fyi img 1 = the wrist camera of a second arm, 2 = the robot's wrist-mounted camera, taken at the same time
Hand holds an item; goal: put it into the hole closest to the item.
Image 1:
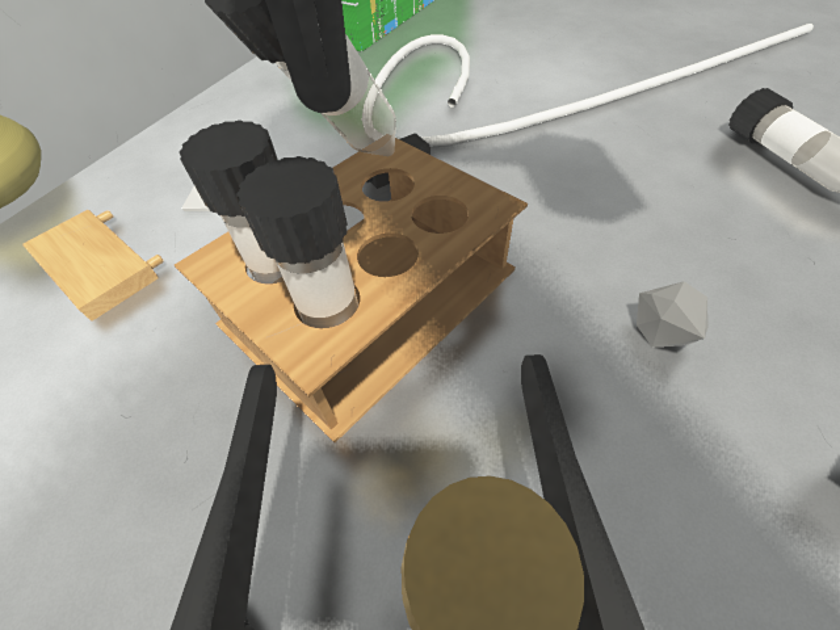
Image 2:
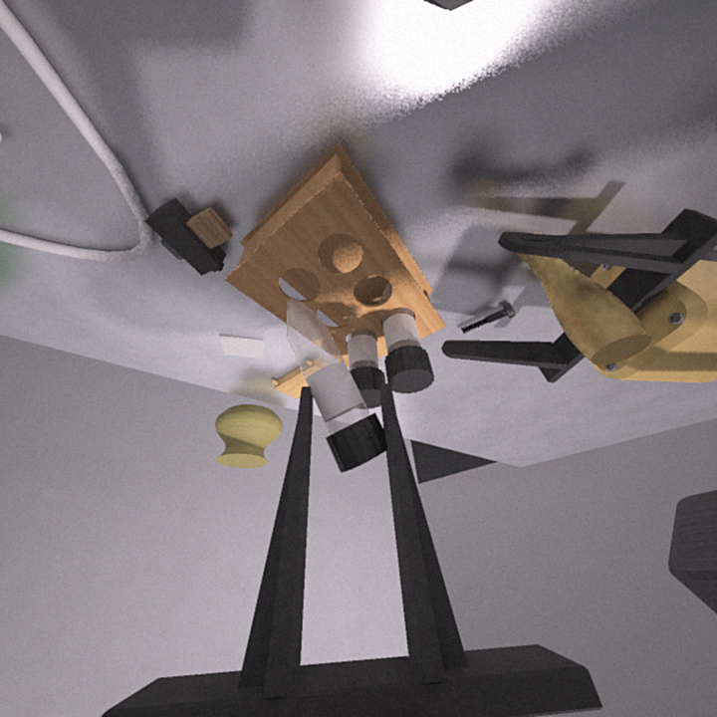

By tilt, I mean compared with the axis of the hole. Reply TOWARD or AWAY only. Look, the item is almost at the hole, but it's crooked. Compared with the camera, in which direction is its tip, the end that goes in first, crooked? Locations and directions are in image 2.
TOWARD
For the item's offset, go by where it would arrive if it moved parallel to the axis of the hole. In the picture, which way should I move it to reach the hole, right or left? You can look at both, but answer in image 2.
right
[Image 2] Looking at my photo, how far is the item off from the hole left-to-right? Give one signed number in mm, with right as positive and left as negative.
-2.7 mm
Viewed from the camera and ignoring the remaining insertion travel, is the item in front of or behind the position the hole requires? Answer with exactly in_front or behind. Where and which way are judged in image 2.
in_front
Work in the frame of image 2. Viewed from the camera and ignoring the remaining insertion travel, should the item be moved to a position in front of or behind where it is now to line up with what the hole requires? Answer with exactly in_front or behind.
behind
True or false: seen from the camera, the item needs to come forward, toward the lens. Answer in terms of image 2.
False
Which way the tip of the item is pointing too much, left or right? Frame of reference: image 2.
It points too much to the left.
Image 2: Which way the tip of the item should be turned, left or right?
It should be turned to the right.
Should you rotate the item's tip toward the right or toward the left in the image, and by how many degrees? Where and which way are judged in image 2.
Toward the right, 29°
